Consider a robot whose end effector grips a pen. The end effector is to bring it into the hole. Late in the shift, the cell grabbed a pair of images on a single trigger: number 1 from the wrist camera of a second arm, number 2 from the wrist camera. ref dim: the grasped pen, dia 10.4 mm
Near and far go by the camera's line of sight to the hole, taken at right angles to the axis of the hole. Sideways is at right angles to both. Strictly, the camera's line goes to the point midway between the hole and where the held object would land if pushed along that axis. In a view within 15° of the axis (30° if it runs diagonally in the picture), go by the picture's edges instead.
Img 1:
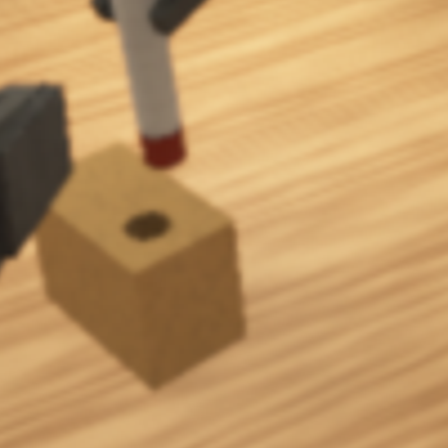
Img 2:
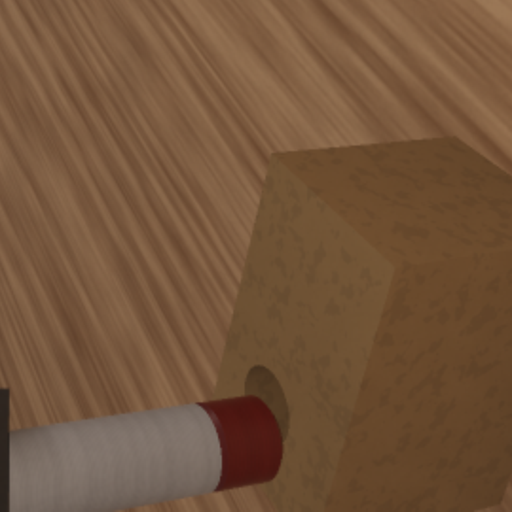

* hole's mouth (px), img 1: [147, 225]
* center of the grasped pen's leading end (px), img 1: [166, 160]
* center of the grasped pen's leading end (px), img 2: [263, 437]
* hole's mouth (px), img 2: [266, 405]
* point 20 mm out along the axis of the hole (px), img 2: [144, 430]
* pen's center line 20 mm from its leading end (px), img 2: [127, 460]
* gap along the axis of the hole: 9 mm
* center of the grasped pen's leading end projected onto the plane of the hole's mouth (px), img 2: [321, 424]
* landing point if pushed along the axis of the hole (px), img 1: [170, 193]
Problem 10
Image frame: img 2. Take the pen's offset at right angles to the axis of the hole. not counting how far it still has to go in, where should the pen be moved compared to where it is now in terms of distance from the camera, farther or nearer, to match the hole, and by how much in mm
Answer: farther, 12 mm
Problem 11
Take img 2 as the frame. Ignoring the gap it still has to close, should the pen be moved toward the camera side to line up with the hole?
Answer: No
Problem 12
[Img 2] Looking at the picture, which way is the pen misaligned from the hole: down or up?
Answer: Down
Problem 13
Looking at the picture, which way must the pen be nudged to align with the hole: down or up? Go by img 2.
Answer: Up
